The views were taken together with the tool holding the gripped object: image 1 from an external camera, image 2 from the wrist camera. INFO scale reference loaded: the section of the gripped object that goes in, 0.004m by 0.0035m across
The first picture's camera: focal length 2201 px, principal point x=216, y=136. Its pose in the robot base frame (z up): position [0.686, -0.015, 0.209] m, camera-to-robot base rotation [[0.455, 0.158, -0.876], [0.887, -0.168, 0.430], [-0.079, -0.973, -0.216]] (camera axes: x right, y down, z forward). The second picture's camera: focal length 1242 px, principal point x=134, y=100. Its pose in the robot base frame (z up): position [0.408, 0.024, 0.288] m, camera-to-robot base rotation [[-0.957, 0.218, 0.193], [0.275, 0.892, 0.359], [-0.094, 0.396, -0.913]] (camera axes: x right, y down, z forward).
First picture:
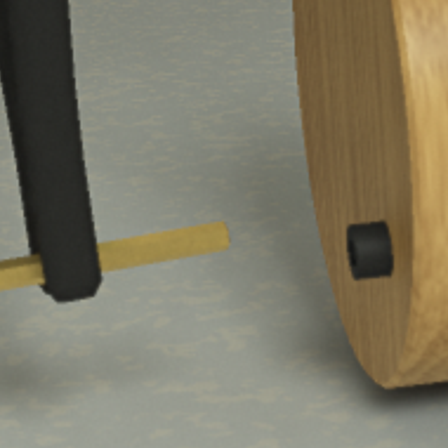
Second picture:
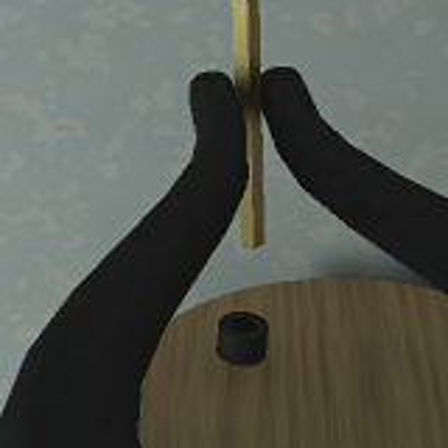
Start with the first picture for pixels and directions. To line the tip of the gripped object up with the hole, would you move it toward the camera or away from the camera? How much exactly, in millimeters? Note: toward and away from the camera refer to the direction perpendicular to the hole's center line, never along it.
1 mm away
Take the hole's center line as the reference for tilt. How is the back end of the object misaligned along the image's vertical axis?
Tilted down
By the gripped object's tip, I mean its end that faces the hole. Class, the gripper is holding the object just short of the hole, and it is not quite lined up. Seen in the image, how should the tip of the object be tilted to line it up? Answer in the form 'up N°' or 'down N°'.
down 3.5°
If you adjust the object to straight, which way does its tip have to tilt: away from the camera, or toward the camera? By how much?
Toward the camera, 5.4 degrees
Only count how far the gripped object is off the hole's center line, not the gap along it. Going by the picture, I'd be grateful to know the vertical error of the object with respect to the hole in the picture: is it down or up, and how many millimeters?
Up, 4 mm
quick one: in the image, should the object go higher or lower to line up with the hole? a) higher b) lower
b
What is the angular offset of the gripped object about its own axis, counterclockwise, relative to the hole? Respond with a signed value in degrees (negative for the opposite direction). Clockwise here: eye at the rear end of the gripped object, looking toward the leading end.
7.6
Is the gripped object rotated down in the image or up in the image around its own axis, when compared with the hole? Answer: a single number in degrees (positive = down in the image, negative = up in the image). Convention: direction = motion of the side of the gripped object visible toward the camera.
-7.6
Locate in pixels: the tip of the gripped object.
x=226, y=235
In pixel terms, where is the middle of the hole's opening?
x=352, y=252
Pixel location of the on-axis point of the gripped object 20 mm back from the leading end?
x=81, y=261
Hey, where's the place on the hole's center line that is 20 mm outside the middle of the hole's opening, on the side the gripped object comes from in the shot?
x=206, y=269
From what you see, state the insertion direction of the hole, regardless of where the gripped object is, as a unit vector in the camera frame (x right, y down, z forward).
[0.99, -0.11, 0.13]
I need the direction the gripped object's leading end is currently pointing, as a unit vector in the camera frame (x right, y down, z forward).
[0.96, -0.16, 0.22]
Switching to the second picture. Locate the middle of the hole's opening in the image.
x=243, y=325
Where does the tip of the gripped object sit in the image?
x=252, y=243
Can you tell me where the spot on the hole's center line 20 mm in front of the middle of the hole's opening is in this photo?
x=254, y=209
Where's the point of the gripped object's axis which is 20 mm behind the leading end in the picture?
x=248, y=113
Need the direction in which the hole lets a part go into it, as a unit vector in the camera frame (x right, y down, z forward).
[-0.04, 0.91, 0.40]
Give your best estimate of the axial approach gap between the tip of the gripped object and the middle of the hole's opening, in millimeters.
17
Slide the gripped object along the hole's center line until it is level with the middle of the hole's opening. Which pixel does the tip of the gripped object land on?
x=242, y=341
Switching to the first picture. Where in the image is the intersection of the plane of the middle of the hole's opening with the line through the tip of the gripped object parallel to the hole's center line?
x=350, y=220
